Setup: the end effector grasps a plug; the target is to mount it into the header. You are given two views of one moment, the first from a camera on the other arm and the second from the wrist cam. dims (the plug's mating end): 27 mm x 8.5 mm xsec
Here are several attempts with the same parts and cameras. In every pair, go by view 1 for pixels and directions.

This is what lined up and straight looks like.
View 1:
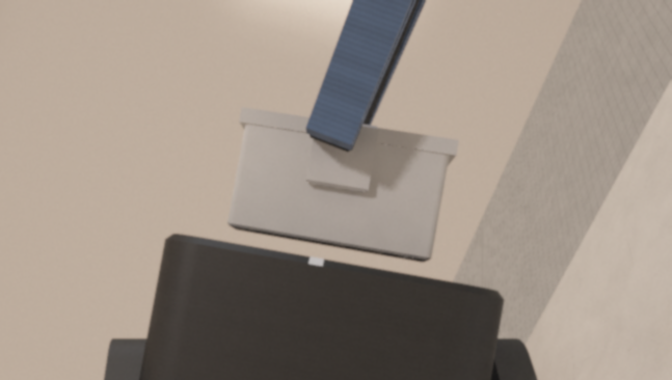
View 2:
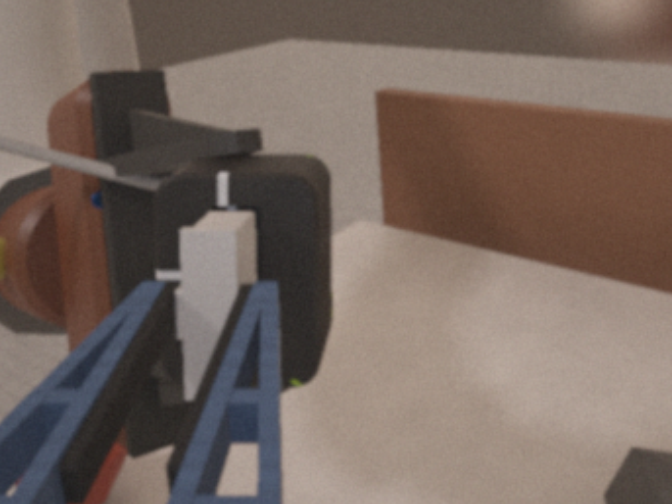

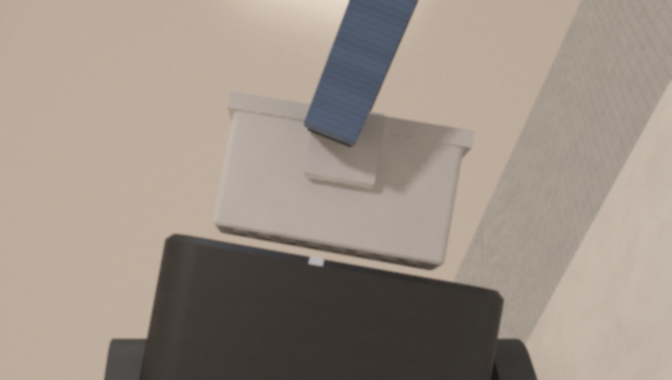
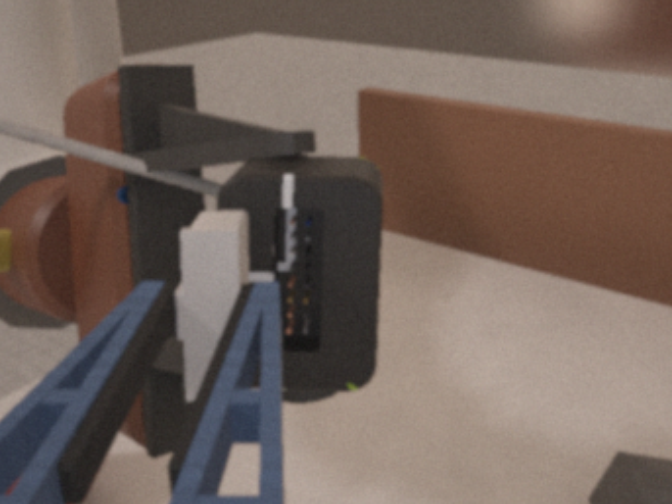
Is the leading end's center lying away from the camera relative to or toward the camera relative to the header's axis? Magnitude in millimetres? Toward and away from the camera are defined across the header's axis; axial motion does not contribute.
13.0 mm toward

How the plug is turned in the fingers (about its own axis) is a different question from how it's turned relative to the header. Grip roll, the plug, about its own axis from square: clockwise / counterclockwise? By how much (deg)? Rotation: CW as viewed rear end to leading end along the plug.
0 degrees
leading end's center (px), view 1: (325, 248)
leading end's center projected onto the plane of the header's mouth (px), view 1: (323, 259)
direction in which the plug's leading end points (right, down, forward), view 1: [-0.19, 0.98, -0.09]

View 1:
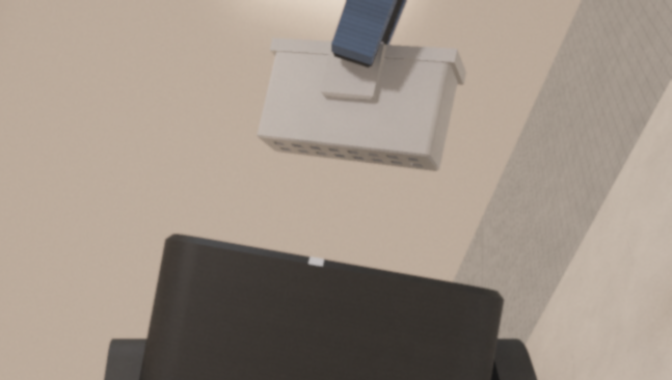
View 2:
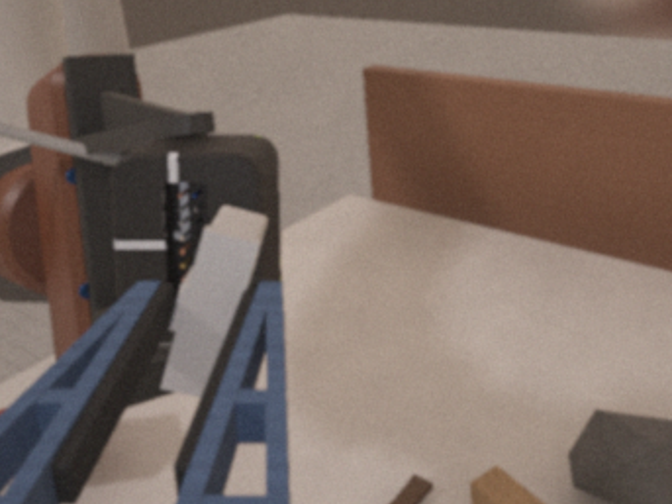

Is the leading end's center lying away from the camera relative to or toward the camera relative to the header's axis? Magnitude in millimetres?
12.6 mm away

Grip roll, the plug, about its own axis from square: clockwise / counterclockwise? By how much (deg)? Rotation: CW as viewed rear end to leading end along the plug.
17 degrees clockwise
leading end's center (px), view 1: (346, 154)
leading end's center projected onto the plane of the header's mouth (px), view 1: (325, 266)
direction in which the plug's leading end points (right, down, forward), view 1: [-0.22, 0.97, -0.09]
